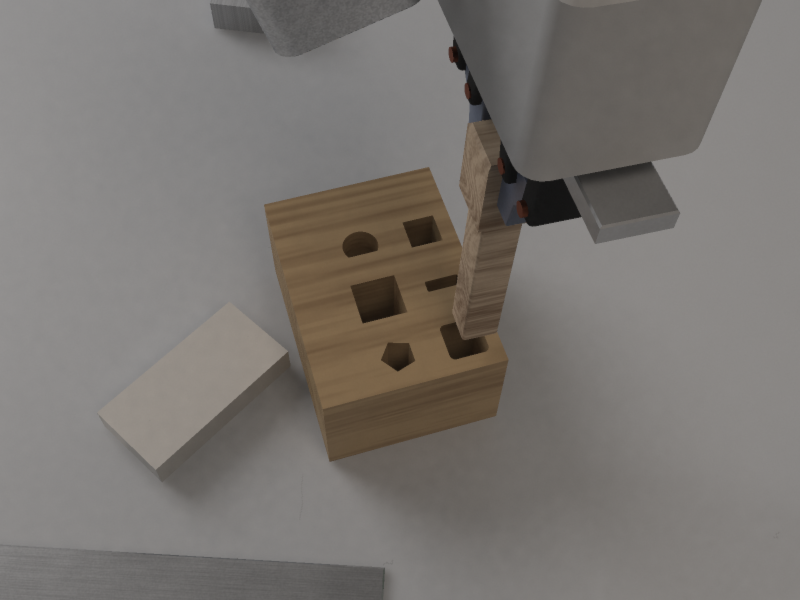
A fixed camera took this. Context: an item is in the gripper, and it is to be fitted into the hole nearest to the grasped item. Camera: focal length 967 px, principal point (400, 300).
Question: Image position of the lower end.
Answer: (474, 321)
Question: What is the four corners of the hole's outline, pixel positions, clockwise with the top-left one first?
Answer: (438, 326), (476, 316), (490, 350), (451, 360)
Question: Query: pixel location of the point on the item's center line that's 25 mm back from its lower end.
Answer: (482, 281)
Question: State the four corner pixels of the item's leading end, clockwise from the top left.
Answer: (451, 310), (486, 302), (498, 332), (462, 340)
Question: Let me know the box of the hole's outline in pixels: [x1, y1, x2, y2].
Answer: [438, 316, 490, 360]
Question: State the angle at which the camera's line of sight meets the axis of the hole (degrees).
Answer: 30 degrees
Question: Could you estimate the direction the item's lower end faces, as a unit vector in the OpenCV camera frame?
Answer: [-0.04, 0.56, 0.83]
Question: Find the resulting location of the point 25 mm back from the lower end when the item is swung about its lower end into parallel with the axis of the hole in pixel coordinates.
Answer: (480, 282)
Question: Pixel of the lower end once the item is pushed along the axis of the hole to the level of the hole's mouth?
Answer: (472, 335)
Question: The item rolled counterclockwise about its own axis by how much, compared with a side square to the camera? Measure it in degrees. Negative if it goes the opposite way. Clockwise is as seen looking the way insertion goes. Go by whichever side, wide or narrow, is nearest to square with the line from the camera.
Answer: 27
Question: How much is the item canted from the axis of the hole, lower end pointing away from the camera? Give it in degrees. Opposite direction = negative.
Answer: -2
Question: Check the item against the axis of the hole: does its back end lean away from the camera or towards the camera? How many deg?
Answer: Away, 2 degrees
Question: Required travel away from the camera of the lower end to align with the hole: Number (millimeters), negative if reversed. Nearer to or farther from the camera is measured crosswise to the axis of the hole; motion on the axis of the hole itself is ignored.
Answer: -1.6
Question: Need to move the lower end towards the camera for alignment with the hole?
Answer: Yes
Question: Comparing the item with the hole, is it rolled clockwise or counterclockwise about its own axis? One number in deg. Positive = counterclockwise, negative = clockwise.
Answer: -1
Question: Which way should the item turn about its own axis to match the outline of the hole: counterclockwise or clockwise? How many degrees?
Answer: Counterclockwise, 1 degree
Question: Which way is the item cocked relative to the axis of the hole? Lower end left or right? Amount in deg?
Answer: Left, 1 degree
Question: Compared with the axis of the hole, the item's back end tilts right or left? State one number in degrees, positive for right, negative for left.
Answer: 1
